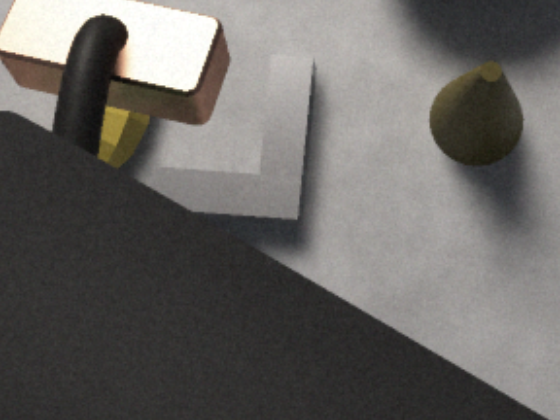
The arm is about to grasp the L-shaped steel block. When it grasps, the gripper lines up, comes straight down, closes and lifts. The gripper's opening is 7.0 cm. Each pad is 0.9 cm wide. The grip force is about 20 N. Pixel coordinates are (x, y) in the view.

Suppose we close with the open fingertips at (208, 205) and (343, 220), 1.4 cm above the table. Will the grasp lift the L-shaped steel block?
No
